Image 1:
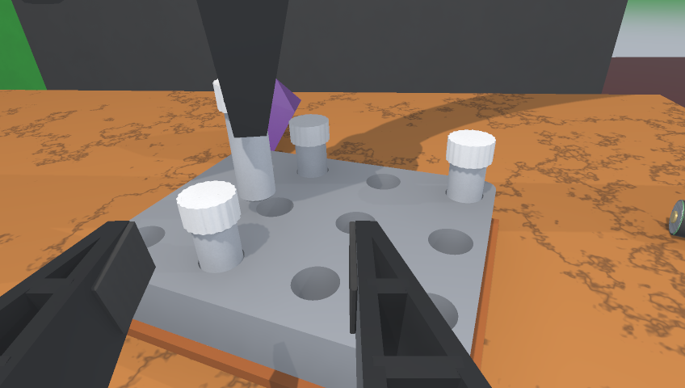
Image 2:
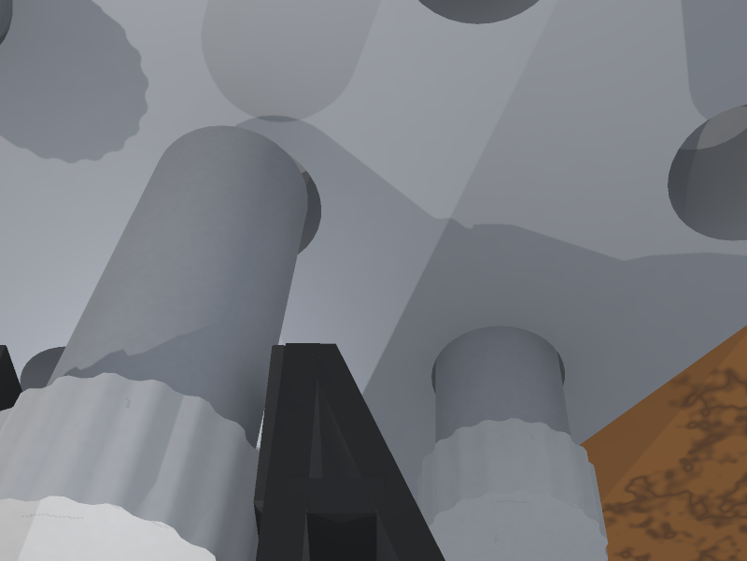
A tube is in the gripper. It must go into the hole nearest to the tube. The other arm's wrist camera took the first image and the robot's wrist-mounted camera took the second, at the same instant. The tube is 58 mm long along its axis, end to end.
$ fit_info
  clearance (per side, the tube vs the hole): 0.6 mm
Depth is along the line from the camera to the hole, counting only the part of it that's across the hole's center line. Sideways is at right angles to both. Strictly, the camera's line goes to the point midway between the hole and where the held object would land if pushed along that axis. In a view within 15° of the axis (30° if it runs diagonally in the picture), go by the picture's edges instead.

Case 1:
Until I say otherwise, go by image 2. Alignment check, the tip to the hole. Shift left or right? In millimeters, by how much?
Right, 2.4 mm
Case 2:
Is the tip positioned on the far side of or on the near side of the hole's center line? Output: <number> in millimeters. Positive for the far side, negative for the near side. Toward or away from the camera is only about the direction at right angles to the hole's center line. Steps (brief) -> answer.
Image 2: tip at (232, 191), hole at (247, 206)
Image 1: tip at (257, 193), hole at (274, 206)
Let g be the gap along the axis, d the offset away from image 2's camera, and s the offset to the right in image 2
s ≈ -2.4 mm
In image 2 it looks -1.1 mm out along the axis: 0.54 g + 0.84 d + 0.01 s = -1.1
In image 1 it looks 7.9 mm out along the axis: 0.86 g - 0.14 d + 0.49 s = 7.9
Solving: g = 9.4 mm, d = -7.3 mm
Answer: -7.3
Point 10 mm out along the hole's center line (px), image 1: (272, 190)
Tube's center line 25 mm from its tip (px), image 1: (250, 148)
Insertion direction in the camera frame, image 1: [0.03, 0.87, 0.49]
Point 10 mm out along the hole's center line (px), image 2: (234, 247)
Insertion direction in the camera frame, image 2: [0.06, -0.58, 0.81]
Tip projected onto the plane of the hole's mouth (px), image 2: (245, 154)
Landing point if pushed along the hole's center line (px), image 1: (260, 209)
